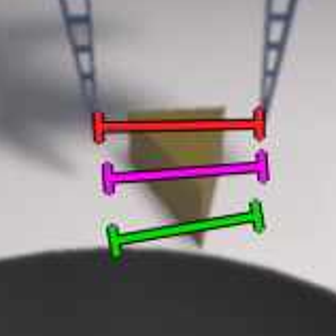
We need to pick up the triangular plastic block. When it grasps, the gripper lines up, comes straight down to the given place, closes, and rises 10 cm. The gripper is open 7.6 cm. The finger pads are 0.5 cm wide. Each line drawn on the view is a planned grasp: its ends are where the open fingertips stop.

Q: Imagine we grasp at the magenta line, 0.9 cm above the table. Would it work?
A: Yes.
